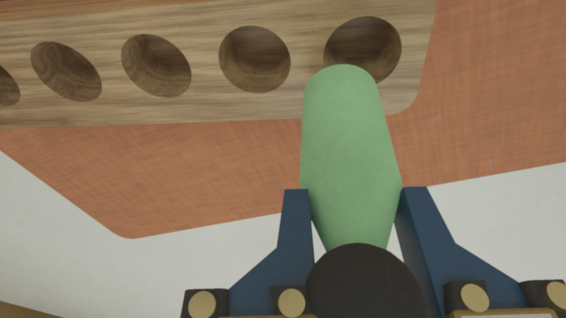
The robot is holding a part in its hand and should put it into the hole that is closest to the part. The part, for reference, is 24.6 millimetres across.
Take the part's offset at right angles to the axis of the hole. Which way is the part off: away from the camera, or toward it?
away

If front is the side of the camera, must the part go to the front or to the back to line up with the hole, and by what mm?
To the front, 7.3 mm.

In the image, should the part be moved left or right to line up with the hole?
Right

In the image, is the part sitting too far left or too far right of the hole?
Left
